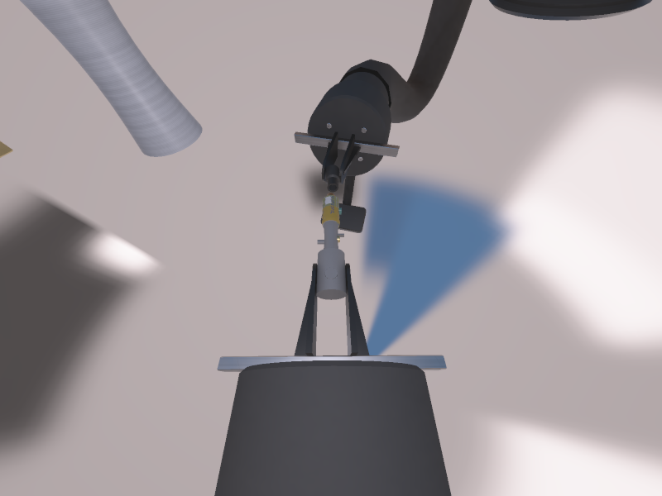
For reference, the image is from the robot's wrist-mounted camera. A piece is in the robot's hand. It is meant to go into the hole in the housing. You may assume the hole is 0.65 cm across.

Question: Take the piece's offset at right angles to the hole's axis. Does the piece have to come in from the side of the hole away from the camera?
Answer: No
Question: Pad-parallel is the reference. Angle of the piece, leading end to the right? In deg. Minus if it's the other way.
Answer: 0
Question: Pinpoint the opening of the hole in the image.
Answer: (332, 187)
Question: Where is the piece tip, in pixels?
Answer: (330, 195)
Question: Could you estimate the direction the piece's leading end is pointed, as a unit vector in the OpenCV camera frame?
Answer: [-0.01, -0.83, 0.56]
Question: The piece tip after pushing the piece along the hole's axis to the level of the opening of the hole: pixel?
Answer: (330, 186)
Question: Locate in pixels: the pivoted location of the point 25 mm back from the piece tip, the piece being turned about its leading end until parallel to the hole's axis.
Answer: (330, 218)
